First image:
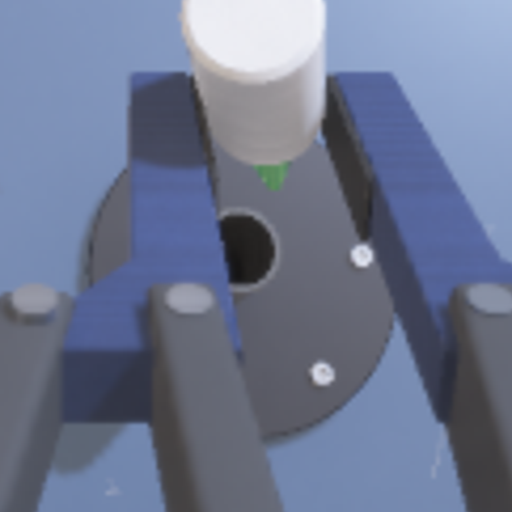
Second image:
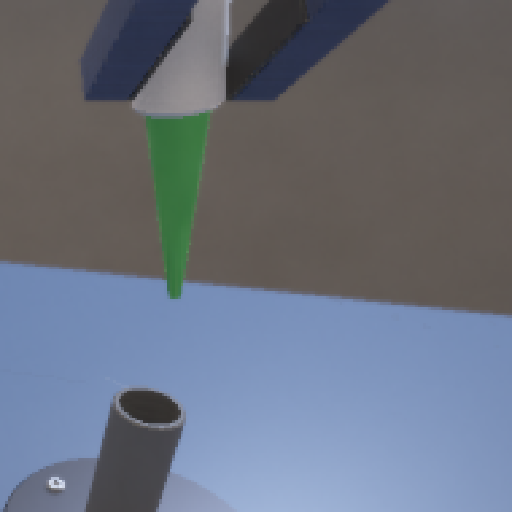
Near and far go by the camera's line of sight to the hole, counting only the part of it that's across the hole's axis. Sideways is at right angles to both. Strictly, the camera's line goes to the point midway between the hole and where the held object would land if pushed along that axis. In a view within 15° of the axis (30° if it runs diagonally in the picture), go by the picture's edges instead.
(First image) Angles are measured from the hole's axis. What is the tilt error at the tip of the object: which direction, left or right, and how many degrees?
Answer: Right, 11°
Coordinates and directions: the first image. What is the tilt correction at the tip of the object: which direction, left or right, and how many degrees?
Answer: Left, 11°
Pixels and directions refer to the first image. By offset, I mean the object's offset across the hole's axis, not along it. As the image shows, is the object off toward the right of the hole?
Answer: Yes
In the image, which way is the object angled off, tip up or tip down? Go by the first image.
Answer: Tip down
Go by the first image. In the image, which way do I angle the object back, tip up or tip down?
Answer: Tip up
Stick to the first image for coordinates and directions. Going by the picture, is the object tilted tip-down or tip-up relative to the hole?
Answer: tip-down
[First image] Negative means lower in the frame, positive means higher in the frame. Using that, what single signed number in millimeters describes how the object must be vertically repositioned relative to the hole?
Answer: -8.0 mm
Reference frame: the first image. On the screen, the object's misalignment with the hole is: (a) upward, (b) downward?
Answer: (a) upward
